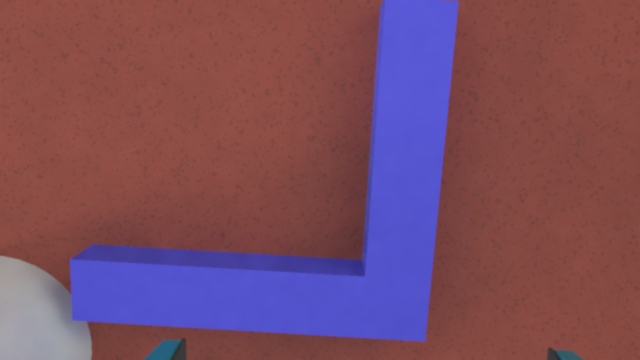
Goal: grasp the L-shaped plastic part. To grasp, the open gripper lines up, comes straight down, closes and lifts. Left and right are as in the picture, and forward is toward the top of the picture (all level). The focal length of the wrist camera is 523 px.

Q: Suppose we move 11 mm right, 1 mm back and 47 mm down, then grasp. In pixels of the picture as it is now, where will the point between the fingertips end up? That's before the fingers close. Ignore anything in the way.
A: (386, 294)

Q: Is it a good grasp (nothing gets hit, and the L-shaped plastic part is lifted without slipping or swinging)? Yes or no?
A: No
